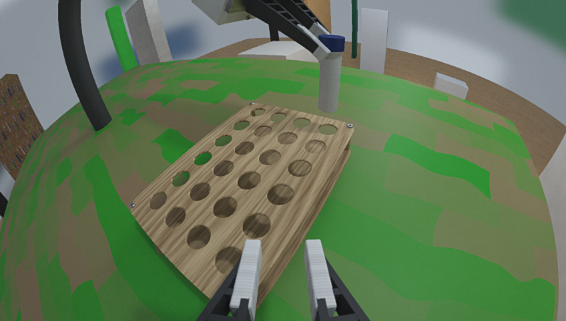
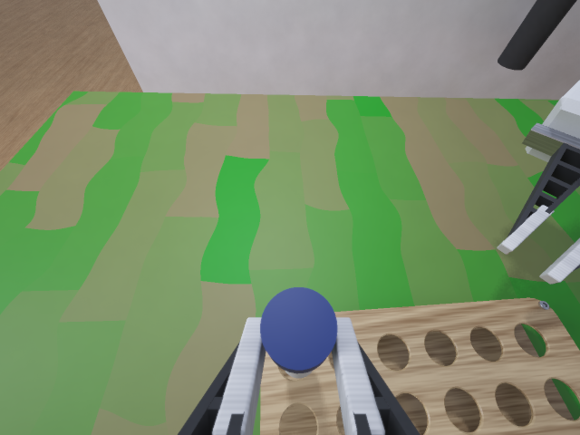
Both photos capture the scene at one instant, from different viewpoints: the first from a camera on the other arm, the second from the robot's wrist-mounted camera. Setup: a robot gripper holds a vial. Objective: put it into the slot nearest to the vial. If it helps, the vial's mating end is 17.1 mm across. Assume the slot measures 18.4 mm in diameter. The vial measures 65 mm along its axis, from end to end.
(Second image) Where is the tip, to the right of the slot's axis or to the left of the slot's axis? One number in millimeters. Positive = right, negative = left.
1
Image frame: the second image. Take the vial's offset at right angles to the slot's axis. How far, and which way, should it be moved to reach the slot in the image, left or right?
1 mm left
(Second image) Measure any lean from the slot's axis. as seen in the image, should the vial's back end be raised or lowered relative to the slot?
it should be lowered.
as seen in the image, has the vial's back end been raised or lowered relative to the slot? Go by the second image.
it's been raised.
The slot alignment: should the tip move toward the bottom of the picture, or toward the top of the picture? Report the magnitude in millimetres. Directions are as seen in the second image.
0 mm
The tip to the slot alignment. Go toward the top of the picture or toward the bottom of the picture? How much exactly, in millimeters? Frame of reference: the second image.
0 mm
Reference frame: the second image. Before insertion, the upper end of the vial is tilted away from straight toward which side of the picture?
Left
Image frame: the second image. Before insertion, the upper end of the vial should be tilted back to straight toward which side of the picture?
Right
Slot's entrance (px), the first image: (327, 129)
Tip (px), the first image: (327, 108)
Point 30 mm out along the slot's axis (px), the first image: (328, 101)
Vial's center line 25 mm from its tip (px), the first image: (329, 82)
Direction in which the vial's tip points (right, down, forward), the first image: [0.05, 0.73, 0.68]
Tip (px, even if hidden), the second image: (298, 357)
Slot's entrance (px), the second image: (294, 360)
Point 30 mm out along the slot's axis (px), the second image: (296, 355)
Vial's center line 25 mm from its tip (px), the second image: (298, 348)
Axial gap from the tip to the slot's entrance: 23 mm
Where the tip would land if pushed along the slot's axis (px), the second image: (297, 360)
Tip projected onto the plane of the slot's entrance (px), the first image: (326, 129)
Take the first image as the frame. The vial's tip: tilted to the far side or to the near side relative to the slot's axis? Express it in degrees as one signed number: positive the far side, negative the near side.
-1
